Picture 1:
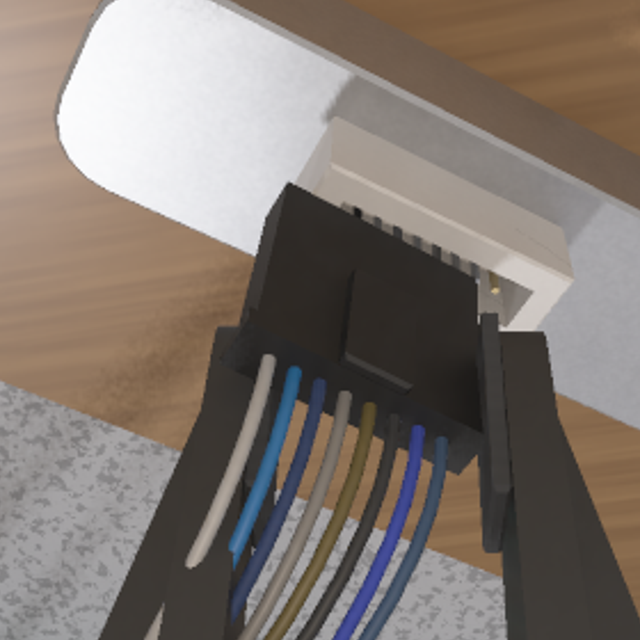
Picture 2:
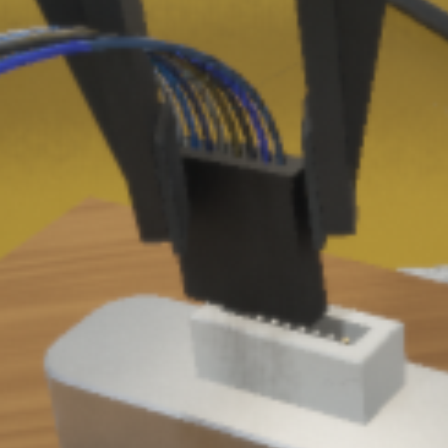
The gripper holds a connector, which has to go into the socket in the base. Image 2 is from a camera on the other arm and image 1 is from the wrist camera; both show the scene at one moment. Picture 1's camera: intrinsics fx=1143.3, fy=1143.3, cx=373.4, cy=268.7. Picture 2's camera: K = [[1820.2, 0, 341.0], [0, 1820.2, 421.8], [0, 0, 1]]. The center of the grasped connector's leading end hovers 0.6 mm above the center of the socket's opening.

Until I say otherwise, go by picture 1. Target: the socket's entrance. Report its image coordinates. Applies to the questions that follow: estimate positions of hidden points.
(427, 266)
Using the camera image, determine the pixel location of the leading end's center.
(372, 246)
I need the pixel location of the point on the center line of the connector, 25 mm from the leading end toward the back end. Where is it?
(357, 399)
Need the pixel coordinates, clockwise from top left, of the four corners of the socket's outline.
(343, 200), (534, 291), (506, 327), (318, 241)
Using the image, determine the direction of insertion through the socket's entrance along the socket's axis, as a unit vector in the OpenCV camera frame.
[0.01, -0.56, 0.83]
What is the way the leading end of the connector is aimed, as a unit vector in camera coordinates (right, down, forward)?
[0.05, -0.56, 0.83]
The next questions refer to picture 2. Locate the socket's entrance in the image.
(294, 318)
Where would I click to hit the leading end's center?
(256, 306)
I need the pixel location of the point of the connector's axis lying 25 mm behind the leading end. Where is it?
(231, 155)
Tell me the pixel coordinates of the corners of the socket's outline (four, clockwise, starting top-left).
(218, 310), (239, 292), (372, 327), (352, 346)
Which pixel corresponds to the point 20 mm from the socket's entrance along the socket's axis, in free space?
(282, 199)
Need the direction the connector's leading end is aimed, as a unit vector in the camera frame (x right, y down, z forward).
[0.11, 0.82, 0.56]
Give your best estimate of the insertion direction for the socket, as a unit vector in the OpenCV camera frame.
[0.07, 0.82, 0.57]
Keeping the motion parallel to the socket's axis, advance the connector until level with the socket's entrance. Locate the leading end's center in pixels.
(256, 309)
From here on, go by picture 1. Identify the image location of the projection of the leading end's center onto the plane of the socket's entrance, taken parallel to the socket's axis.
(373, 243)
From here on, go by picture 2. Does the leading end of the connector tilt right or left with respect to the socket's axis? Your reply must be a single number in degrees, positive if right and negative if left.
3
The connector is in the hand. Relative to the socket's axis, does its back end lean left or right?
Left
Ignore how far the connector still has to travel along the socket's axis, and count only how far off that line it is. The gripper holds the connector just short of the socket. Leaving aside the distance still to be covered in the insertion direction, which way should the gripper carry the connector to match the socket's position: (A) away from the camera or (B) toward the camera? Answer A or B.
B
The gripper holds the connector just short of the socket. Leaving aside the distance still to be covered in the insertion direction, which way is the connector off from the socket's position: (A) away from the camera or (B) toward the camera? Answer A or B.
A
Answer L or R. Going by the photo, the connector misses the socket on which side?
L
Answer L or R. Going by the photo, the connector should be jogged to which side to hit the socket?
R
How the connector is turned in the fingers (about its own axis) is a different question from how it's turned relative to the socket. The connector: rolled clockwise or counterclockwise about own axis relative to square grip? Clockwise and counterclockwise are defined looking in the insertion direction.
Clockwise
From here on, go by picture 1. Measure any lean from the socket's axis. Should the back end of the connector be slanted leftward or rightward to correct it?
It should be slanted rightward.
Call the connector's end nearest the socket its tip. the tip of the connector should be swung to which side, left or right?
left
